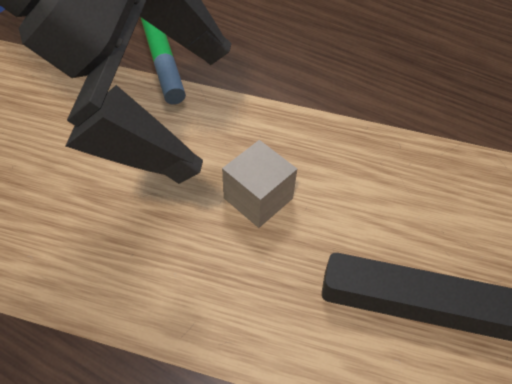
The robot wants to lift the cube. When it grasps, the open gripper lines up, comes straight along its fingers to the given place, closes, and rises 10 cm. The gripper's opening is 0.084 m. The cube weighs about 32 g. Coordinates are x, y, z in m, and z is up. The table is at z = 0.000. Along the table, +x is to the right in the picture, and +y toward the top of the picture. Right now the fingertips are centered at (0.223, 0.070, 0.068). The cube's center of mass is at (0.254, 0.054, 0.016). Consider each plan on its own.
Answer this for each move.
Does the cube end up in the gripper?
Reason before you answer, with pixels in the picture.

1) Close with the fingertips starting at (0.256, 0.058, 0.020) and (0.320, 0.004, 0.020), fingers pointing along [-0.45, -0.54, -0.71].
Open fingertips: (261, 176) and (373, 252)
Their height above the table: 0.020 m
Way in: a finger hits the cube at (265, 144).
Answer: No

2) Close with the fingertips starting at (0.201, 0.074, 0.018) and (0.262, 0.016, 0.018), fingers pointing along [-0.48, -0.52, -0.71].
Open fingertips: (177, 157) and (272, 234)
Their height above the table: 0.018 m
Way in: clear.
The fingers overlap it by 0.028 m from their tips.
Width at the pads: 0.032 m
Once gripped, the pads press on it head-on.
Weight: about 32 g
Center of mass: (259, 184)
The pads can hold that.
Answer: Yes

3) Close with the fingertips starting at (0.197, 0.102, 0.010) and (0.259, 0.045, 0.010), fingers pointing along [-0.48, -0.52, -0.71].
Open fingertips: (177, 133) and (266, 201)
Their height above the table: 0.010 m
Way in: a finger hits the cube at (289, 162).
Answer: No
